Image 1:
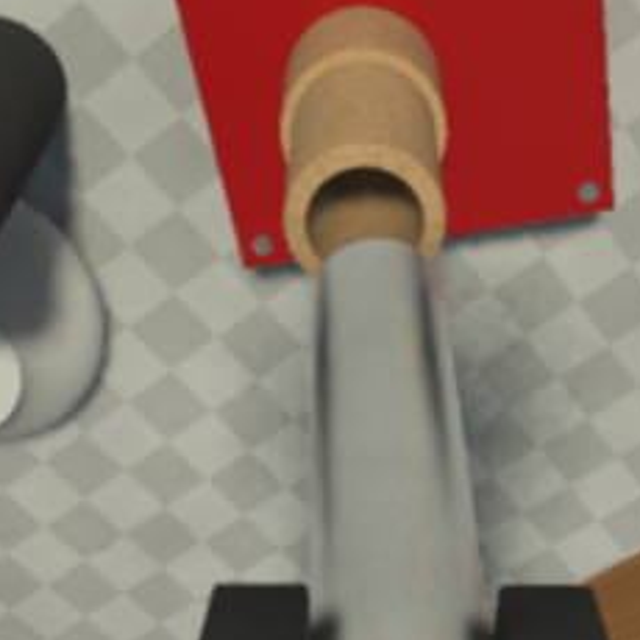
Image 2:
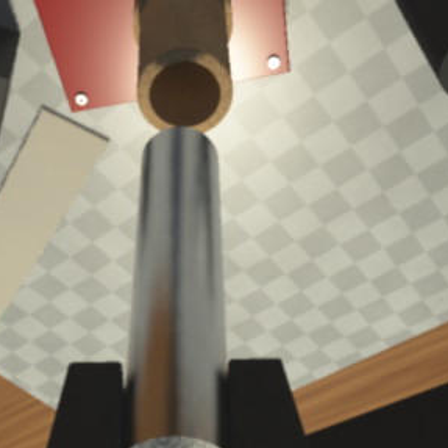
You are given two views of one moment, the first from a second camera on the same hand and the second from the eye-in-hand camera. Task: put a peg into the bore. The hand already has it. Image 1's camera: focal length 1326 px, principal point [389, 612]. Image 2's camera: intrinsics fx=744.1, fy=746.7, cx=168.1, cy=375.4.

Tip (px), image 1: [377, 299]
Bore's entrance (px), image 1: [364, 224]
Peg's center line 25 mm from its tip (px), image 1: [383, 394]
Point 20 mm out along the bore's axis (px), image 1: [365, 282]
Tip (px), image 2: [179, 161]
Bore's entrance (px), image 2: [184, 95]
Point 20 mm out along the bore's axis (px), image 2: [186, 138]
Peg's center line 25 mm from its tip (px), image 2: [179, 225]
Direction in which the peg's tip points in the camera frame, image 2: [0.02, -0.77, 0.64]
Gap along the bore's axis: 28 mm
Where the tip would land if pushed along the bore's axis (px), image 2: [178, 100]
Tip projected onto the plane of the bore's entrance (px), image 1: [375, 216]
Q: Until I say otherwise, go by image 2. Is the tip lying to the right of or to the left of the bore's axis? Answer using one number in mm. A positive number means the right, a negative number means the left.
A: -2
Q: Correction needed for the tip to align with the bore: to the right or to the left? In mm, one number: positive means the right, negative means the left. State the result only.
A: 2
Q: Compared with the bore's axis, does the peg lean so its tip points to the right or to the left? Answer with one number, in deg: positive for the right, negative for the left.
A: 1
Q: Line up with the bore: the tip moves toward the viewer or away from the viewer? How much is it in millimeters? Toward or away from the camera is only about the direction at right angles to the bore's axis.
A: 1 mm toward
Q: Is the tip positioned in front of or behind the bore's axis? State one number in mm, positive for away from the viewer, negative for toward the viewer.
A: 1
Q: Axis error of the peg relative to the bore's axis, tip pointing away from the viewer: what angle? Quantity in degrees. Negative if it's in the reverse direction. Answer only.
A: 1
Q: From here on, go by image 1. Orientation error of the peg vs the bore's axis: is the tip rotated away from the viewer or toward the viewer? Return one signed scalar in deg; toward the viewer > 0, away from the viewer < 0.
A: 1
